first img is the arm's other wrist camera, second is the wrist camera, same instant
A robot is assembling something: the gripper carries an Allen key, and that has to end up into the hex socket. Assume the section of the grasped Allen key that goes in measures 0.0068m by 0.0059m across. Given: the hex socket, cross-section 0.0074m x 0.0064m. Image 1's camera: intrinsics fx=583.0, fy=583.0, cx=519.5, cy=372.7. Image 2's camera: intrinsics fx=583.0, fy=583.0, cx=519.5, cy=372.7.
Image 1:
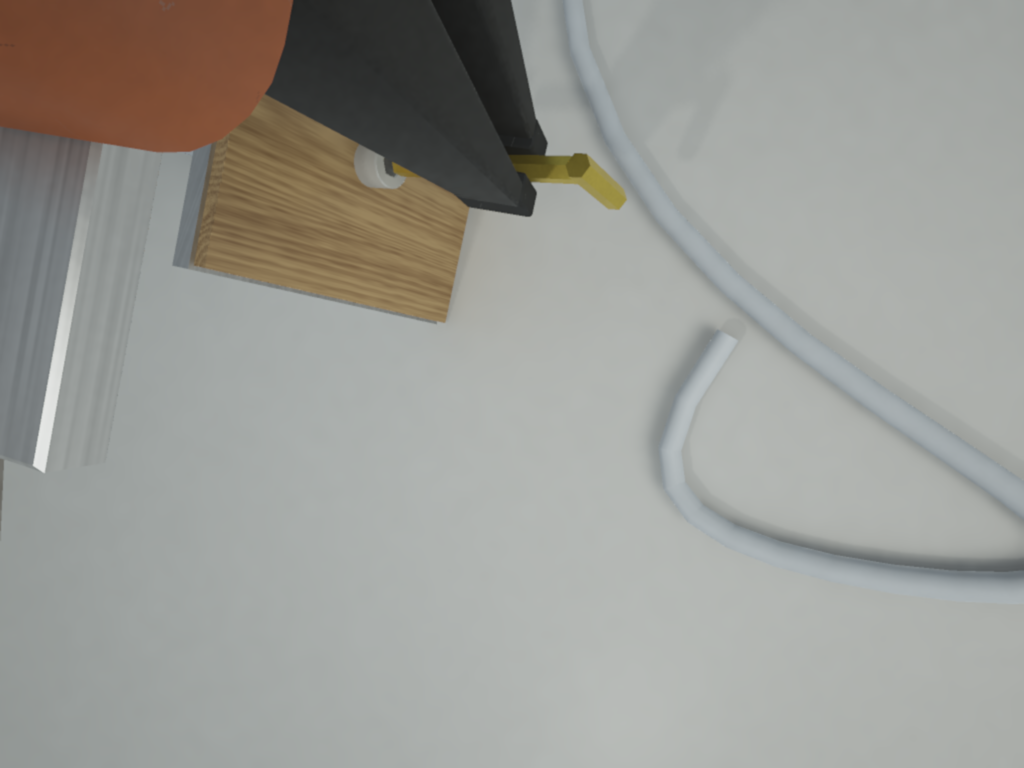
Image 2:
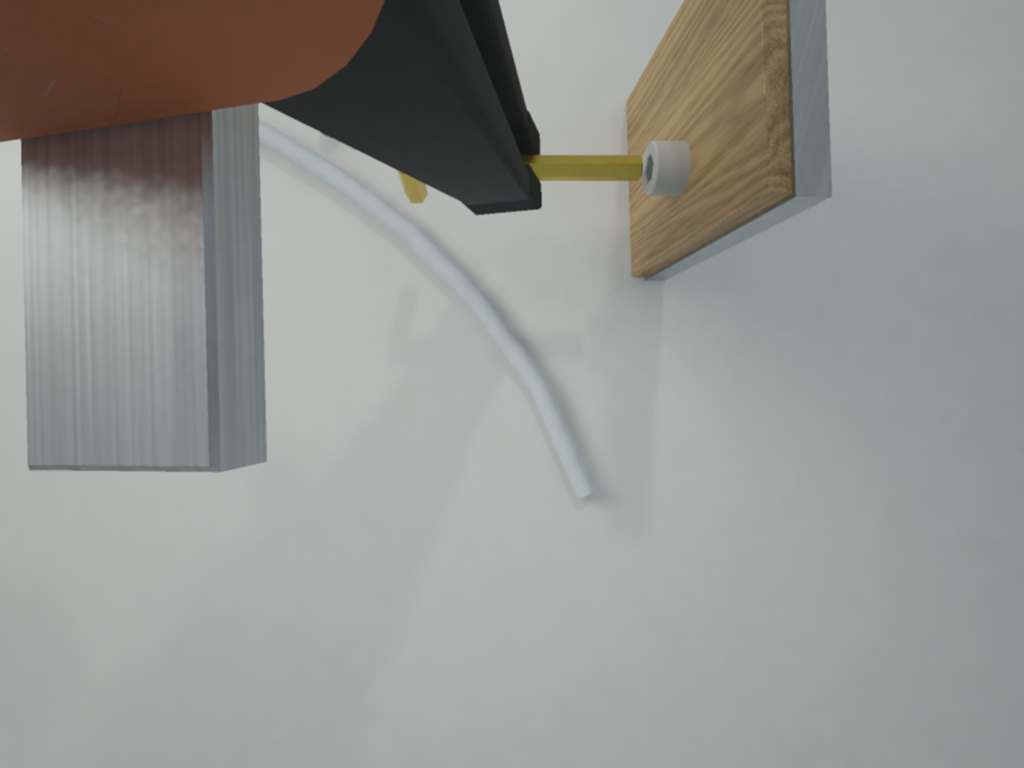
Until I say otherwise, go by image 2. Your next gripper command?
It's lined up and straight, so guide it straight in.
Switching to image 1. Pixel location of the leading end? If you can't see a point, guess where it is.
x=398, y=164
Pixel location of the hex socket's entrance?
x=392, y=164
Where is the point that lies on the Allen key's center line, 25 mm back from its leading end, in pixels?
x=464, y=166
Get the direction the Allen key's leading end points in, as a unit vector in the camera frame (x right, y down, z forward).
[-0.84, -0.20, 0.51]
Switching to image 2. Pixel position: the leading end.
x=640, y=168
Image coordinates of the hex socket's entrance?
x=648, y=168
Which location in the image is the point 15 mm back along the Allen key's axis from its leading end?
x=585, y=168
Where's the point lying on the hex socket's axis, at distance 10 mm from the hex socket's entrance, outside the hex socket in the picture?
x=613, y=168
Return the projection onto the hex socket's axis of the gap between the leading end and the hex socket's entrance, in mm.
2.5
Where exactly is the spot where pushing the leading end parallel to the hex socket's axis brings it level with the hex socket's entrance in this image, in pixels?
x=648, y=168
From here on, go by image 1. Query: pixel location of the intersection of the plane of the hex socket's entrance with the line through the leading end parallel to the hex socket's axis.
x=392, y=164
